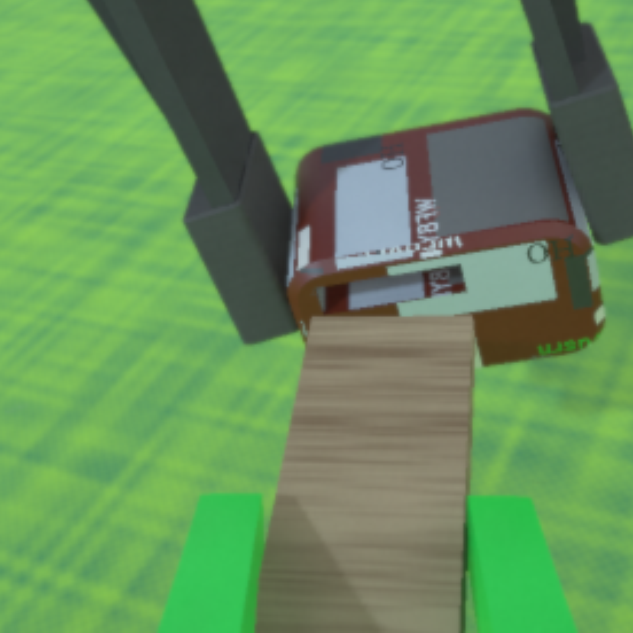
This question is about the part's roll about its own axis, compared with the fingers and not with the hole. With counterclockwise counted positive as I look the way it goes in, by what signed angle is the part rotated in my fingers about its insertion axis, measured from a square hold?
7°

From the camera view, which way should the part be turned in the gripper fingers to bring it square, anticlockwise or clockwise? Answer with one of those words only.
clockwise

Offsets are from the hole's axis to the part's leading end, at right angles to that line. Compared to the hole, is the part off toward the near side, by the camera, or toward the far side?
Toward the near side, 6.3 mm.

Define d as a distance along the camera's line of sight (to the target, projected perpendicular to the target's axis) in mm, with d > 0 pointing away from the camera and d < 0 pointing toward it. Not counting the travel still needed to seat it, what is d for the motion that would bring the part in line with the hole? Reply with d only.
6.3

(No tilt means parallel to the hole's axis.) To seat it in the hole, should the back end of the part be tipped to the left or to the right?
right

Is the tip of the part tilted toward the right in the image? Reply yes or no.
yes

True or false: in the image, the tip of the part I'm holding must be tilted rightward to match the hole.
False

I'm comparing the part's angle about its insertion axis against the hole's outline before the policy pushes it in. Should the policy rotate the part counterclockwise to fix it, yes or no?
Yes.

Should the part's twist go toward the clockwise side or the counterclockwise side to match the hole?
counterclockwise

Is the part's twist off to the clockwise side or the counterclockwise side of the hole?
clockwise
